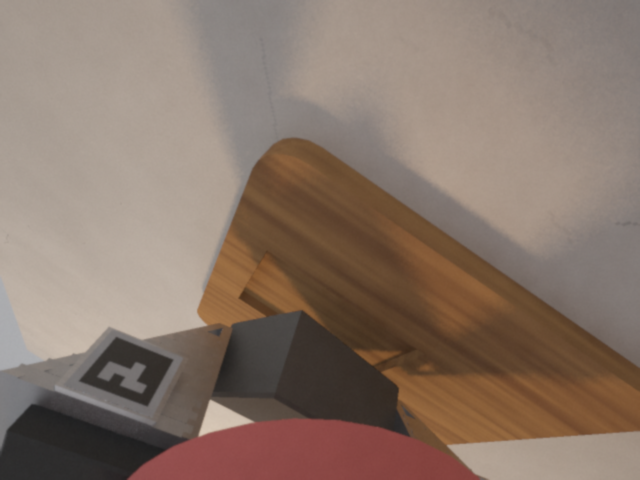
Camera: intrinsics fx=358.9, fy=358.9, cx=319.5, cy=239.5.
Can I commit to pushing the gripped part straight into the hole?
No. Tilt the gripped part's back end 9° to the left, pivoting on its leading end. Twist it 26° anticlockwise, as seen from its back end. Shift the gripped part 3.0 mm to the left and 2.6 mm toward the viewer. Then slide it straight in.

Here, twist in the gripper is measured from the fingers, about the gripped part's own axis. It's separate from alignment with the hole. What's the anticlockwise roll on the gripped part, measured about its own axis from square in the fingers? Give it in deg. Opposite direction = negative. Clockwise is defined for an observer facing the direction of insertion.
-26

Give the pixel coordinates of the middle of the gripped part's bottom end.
(318,353)

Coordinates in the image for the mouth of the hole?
(321,323)

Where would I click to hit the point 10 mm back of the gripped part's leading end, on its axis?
(309,385)

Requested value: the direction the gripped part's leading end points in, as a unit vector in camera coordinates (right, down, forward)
[0.25, -0.75, 0.61]

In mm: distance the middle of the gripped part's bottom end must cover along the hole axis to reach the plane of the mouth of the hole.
8.6 mm

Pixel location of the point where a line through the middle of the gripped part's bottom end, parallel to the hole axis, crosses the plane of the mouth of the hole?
(328,331)
